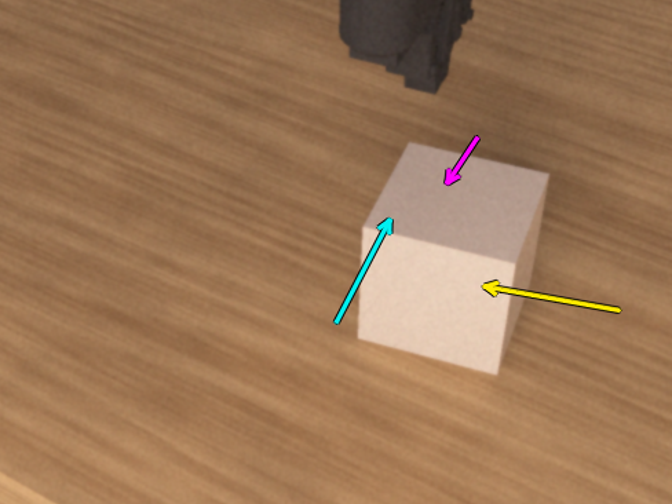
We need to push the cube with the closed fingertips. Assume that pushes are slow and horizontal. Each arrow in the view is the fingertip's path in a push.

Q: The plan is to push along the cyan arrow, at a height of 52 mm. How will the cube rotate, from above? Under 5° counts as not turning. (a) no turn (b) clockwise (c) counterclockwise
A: b

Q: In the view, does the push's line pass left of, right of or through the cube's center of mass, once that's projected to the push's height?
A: Left of it
